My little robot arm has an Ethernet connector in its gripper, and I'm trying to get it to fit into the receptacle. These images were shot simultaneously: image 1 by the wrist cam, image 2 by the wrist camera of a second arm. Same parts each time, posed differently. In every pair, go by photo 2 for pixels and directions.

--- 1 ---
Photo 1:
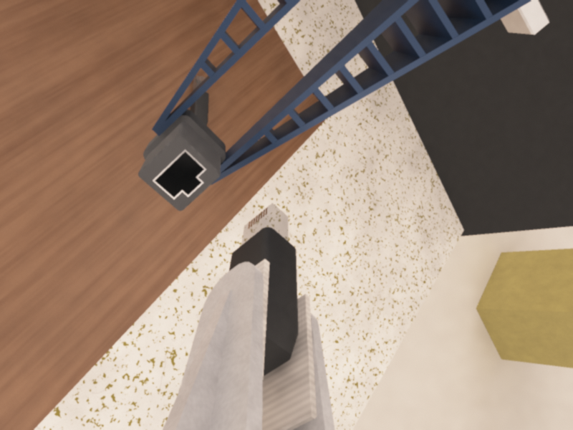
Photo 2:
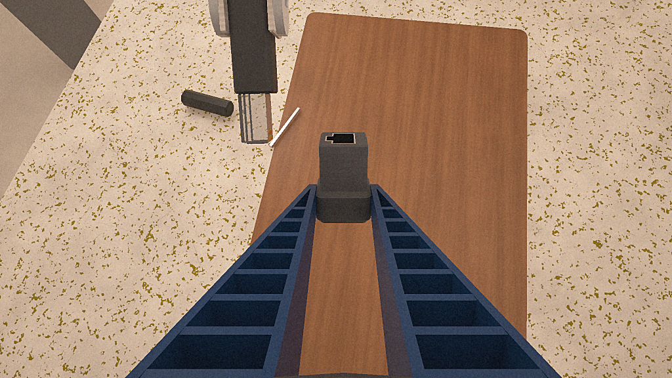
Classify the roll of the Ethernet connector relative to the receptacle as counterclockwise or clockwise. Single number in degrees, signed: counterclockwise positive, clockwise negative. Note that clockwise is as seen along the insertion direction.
+2.4
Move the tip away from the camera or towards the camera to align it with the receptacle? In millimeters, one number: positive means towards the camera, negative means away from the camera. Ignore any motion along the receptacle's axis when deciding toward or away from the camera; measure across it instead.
-5
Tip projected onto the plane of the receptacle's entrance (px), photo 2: (260, 145)
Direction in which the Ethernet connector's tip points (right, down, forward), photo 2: [0.02, 0.97, 0.23]

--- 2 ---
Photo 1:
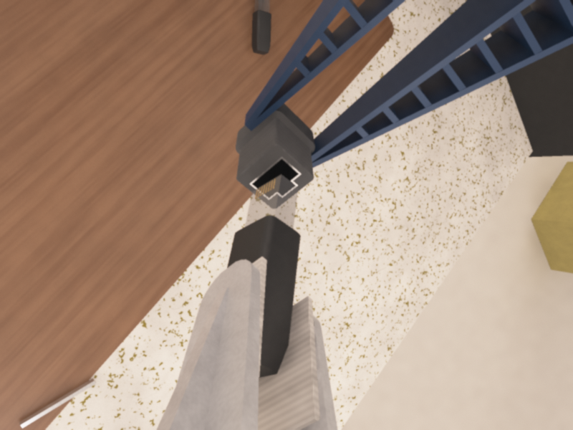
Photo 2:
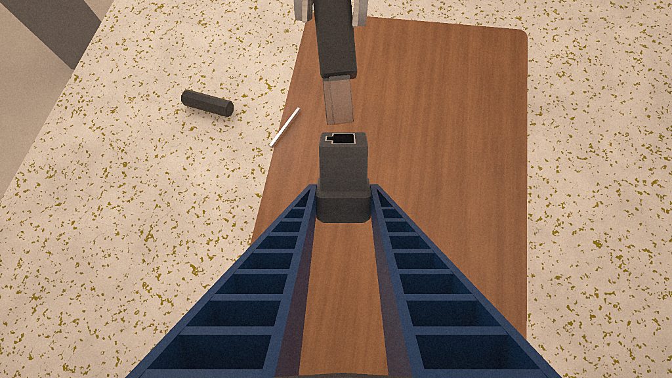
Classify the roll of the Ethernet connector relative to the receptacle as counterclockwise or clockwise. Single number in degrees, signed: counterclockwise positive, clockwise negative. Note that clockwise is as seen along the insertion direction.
0.0
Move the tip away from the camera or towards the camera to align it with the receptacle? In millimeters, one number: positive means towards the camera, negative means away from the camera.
0
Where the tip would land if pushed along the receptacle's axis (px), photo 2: (343, 138)
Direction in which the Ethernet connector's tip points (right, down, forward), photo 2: [0.09, 0.99, 0.14]

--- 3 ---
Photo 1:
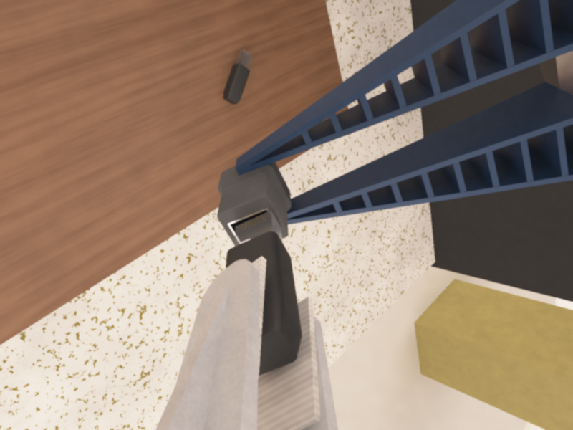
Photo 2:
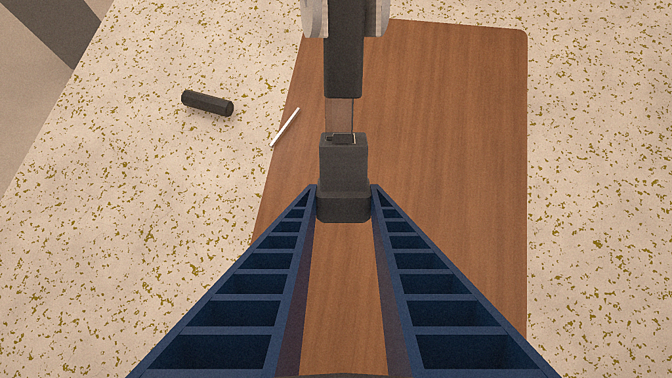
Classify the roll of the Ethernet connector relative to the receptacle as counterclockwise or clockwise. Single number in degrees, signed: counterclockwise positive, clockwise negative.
+1.2
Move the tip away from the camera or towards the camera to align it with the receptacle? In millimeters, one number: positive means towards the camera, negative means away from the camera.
-1
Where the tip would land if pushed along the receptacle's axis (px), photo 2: (342, 139)
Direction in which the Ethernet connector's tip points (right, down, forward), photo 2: [-0.01, 0.89, 0.45]

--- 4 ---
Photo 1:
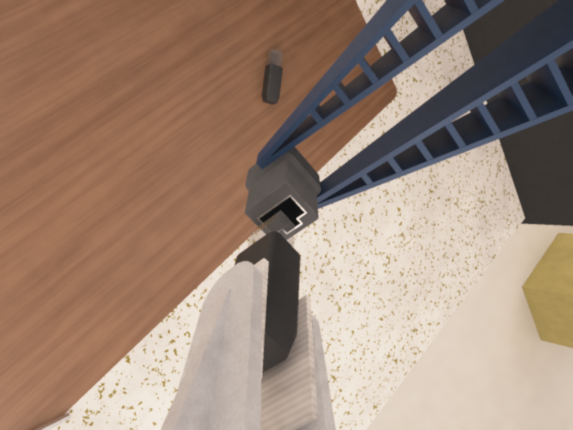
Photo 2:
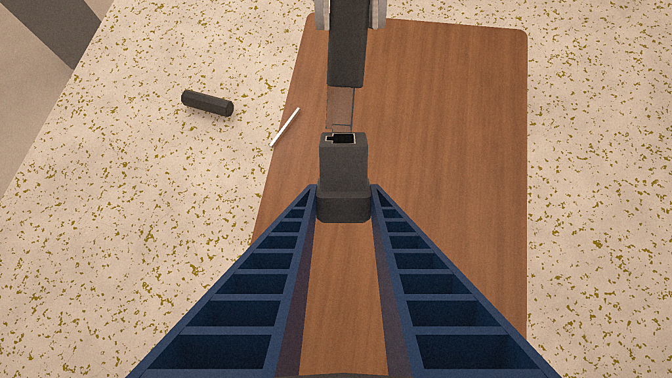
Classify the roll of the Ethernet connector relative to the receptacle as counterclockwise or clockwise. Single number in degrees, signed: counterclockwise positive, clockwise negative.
+0.8
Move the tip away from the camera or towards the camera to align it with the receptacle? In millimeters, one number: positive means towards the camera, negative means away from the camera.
+4
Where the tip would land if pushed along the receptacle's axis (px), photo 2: (341, 135)
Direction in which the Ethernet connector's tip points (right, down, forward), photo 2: [-0.06, 0.91, 0.41]

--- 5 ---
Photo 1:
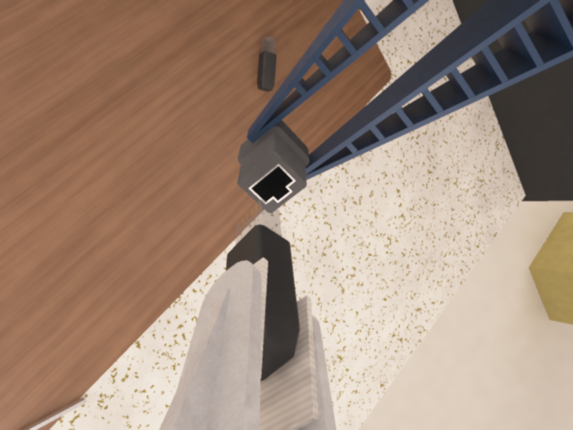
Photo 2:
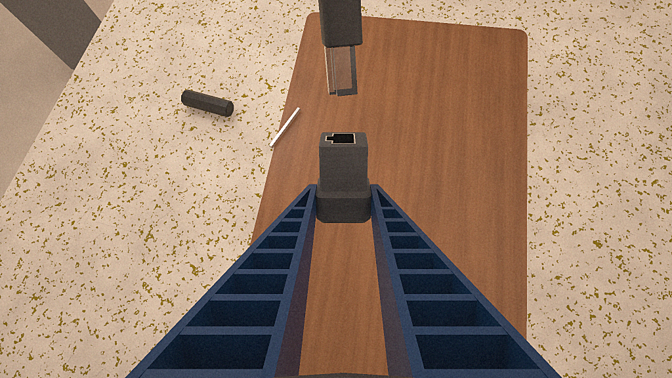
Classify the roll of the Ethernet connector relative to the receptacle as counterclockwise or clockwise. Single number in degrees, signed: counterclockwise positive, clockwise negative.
+7.6
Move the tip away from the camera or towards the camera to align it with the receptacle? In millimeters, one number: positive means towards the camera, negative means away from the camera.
+5
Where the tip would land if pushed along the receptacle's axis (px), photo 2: (345, 134)
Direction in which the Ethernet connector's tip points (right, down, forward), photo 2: [0.07, 0.90, 0.43]
